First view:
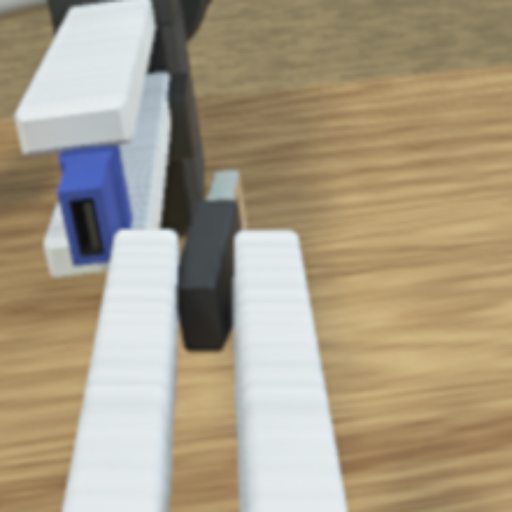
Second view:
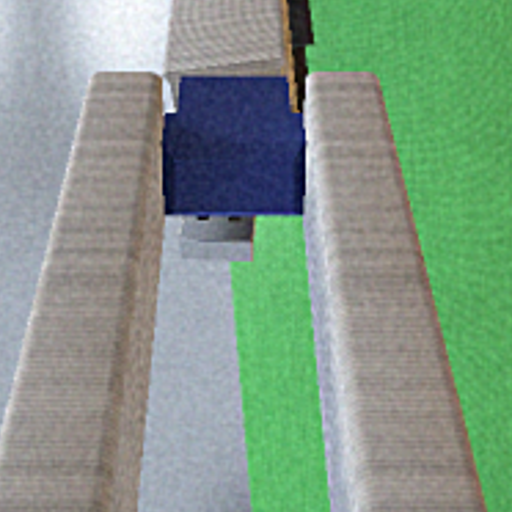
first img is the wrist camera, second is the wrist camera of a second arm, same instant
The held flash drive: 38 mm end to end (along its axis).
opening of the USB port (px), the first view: (86, 227)
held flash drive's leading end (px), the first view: (231, 198)
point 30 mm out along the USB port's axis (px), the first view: (66, 309)
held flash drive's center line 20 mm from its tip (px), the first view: (215, 257)
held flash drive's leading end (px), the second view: (216, 251)
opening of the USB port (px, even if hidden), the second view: (233, 100)
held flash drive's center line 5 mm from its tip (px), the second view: (218, 229)
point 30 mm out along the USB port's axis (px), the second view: (233, 19)
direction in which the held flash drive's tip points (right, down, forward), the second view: [-0.07, 0.54, -0.84]
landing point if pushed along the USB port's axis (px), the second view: (216, 255)
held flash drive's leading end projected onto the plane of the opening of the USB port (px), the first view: (231, 196)
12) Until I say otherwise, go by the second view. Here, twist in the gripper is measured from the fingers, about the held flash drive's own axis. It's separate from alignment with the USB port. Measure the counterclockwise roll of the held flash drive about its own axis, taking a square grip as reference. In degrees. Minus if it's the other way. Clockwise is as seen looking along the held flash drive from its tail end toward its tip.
8
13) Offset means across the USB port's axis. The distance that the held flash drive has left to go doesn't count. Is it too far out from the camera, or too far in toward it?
Too far out from the camera, 28 mm.
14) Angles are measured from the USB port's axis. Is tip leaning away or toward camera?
away
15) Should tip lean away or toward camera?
toward
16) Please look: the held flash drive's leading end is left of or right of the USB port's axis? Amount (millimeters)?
2 mm left
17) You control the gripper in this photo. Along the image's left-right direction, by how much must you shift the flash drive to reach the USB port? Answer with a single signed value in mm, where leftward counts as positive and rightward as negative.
-2 mm
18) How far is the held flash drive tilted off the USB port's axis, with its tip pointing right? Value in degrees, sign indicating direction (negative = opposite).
-4
